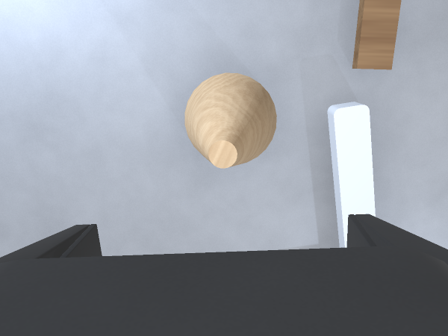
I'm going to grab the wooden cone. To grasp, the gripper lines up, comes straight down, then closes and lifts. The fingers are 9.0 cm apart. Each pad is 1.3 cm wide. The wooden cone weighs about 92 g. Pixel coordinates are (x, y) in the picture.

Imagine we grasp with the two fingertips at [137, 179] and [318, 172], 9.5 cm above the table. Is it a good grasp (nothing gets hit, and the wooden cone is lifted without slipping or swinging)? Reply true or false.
false
